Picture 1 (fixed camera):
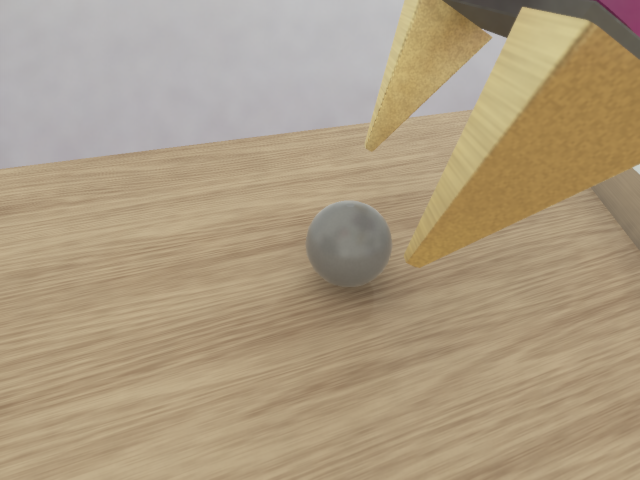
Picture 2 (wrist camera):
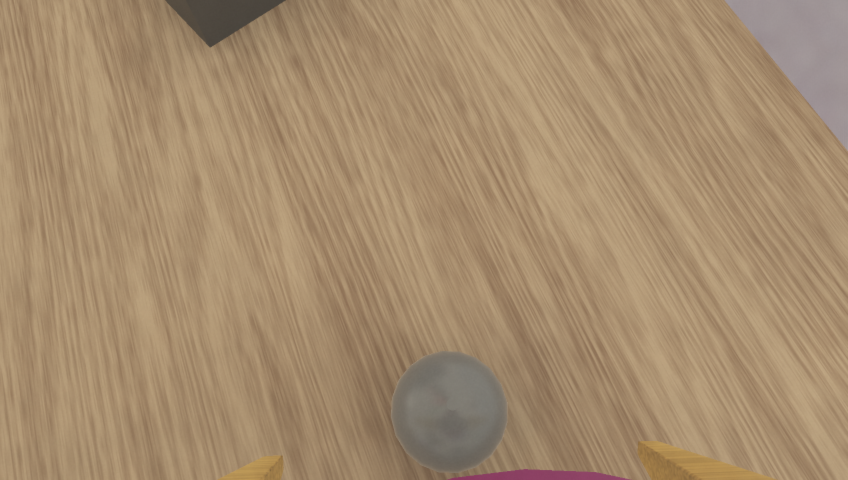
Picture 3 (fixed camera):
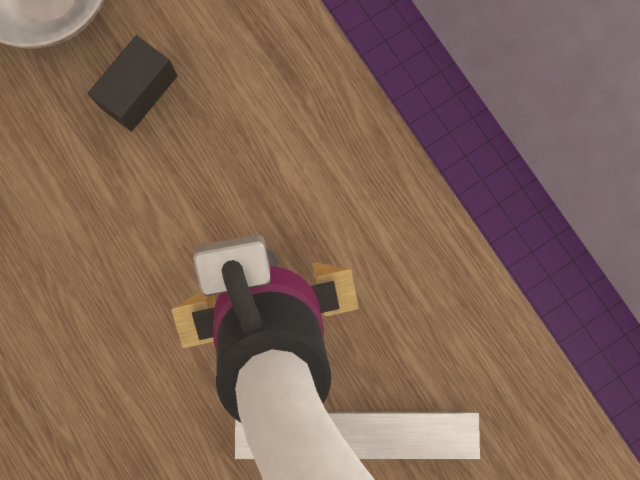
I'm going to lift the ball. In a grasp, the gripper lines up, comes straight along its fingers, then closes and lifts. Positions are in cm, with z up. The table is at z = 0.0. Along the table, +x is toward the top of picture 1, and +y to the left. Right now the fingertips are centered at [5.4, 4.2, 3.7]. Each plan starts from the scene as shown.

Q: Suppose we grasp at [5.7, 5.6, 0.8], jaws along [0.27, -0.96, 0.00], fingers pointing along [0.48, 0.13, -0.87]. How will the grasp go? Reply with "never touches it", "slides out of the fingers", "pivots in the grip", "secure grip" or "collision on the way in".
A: secure grip

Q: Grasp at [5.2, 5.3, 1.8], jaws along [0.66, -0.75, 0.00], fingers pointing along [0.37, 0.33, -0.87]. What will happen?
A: It's held firmly, and lifts cleanly.

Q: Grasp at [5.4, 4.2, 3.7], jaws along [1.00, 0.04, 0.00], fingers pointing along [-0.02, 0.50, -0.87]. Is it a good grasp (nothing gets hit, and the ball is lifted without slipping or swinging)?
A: No.

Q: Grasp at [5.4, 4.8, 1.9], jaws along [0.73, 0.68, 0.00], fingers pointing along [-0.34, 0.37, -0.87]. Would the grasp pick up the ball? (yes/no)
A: yes

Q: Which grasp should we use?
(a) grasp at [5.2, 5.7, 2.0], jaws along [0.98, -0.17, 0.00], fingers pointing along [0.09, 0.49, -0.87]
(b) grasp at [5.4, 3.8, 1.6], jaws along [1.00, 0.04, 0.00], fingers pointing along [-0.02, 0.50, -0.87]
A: (a)
